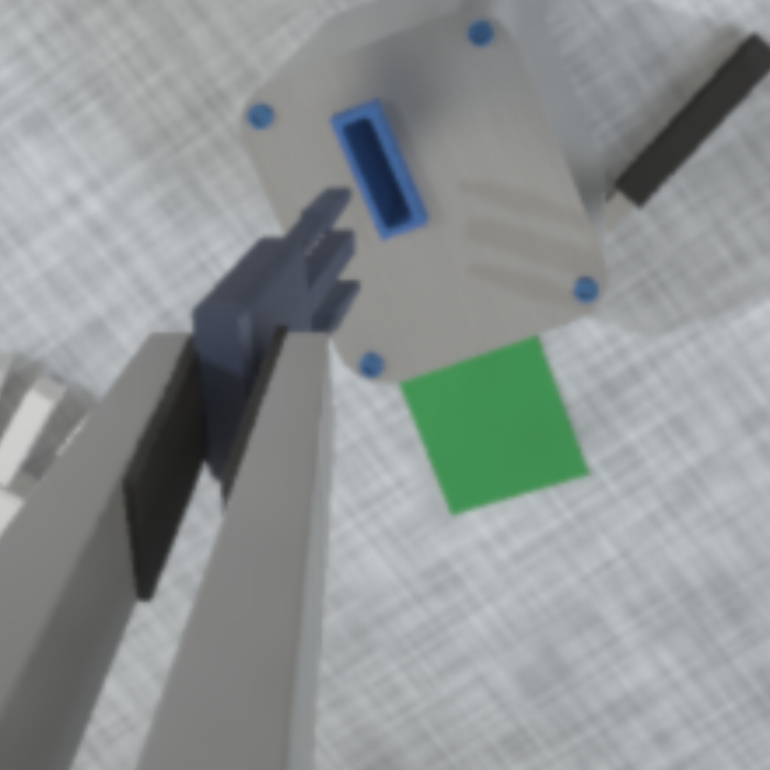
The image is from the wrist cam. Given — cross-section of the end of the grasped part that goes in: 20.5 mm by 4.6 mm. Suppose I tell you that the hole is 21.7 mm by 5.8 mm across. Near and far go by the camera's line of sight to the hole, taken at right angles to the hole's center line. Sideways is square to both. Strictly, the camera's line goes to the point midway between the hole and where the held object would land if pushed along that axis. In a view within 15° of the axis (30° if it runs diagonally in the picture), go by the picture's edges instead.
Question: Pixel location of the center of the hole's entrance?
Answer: [377, 173]

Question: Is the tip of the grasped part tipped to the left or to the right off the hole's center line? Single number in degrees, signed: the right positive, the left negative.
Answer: 5

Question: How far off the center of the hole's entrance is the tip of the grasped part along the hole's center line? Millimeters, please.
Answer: 17.5 mm

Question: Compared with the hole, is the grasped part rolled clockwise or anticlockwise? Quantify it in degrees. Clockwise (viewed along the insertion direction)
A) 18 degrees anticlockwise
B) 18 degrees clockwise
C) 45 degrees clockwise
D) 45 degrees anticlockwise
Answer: B

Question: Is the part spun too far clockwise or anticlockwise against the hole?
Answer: clockwise

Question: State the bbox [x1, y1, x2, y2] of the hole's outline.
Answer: [340, 115, 414, 231]

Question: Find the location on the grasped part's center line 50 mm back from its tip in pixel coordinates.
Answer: [228, 393]

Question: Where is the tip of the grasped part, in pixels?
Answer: [342, 239]

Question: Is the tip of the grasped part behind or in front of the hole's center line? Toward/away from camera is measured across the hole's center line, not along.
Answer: Behind

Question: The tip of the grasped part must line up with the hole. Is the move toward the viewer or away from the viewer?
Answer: Toward

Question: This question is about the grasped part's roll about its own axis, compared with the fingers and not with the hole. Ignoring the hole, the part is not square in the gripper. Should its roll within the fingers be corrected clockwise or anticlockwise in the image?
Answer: Clockwise
